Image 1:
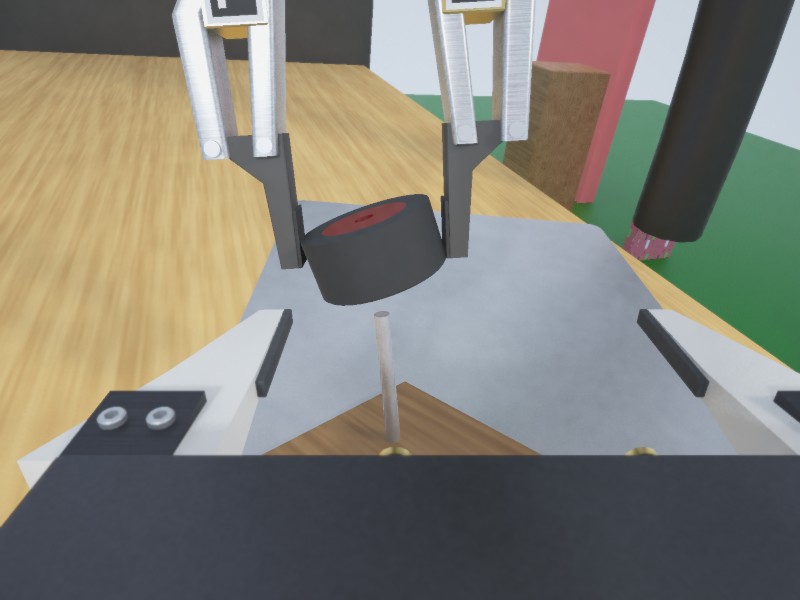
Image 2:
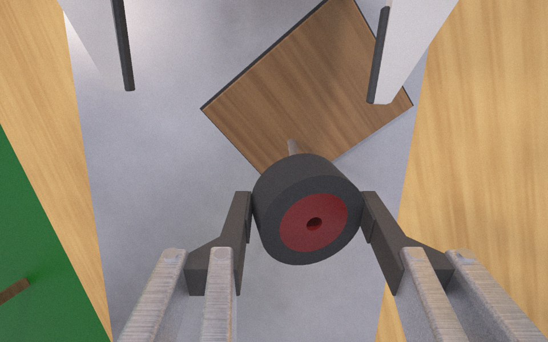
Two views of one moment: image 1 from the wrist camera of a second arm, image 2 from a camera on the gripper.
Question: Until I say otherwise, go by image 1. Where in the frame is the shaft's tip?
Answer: [381, 314]
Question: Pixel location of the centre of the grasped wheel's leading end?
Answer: [384, 276]
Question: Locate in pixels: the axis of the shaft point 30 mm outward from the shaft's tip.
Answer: [373, 228]
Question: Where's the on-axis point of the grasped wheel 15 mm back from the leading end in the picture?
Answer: [369, 234]
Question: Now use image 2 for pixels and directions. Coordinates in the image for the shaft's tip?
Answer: [299, 179]
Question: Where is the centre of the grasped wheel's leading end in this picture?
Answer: [297, 196]
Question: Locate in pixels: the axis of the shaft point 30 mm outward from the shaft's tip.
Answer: [306, 215]
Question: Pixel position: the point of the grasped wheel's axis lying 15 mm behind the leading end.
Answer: [309, 215]
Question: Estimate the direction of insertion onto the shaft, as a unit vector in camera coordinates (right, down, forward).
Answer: [-0.02, -0.45, 0.89]
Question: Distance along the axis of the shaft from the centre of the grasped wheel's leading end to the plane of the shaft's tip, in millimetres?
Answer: 13.0 mm
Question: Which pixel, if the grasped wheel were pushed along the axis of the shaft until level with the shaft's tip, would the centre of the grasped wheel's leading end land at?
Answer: [294, 182]
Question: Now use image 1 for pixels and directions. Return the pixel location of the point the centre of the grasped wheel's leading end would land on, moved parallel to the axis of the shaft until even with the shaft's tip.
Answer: [387, 311]
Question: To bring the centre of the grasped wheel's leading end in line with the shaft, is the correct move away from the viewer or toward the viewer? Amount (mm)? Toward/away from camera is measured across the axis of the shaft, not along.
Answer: toward, 1.6 mm
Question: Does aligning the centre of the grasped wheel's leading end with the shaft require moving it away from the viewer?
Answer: no
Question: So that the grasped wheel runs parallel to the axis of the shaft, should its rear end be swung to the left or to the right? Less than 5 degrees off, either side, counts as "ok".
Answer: right
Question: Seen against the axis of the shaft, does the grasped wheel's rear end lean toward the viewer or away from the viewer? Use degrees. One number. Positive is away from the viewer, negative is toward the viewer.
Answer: +1
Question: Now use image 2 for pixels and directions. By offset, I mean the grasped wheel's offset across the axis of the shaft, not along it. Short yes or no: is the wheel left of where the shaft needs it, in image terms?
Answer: Yes
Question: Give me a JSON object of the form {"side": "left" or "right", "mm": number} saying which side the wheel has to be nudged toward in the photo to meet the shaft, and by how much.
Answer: {"side": "right", "mm": 2.4}
